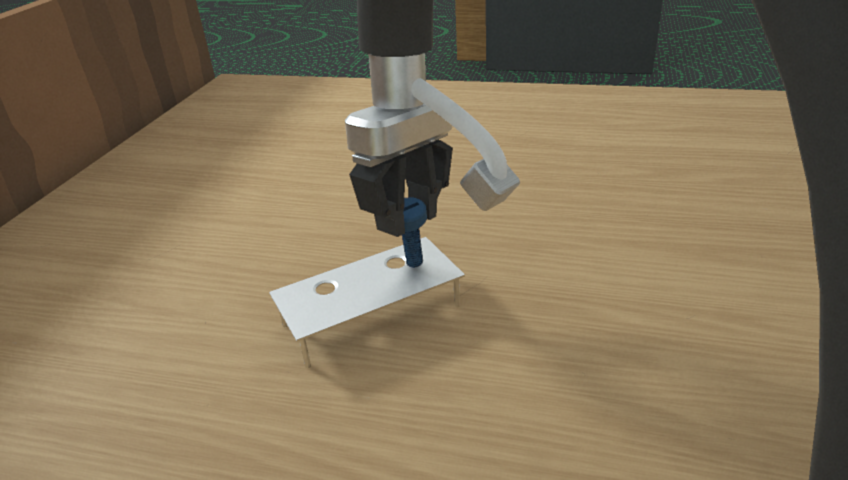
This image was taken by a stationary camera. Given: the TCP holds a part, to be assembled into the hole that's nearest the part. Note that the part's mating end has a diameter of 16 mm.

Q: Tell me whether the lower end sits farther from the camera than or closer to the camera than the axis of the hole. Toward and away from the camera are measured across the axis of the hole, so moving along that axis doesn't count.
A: Closer
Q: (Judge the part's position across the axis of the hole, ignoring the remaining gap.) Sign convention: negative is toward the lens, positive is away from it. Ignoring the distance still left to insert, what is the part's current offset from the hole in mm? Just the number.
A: -6.9
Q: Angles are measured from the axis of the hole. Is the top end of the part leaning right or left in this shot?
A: Left.
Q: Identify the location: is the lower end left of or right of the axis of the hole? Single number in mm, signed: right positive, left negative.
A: 16.6
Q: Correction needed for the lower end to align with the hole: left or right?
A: Left
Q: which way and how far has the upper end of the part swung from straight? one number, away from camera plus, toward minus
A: -10°
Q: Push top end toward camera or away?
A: away
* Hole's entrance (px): (395, 261)
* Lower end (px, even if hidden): (414, 261)
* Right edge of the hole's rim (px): (405, 261)
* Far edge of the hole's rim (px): (395, 256)
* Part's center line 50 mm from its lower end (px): (408, 219)
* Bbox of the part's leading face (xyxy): [406, 255, 422, 267]
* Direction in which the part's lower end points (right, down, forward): [0.09, 0.71, 0.69]
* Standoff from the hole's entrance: 3.2 mm
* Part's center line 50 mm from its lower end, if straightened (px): (410, 213)
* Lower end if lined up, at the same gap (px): (395, 259)
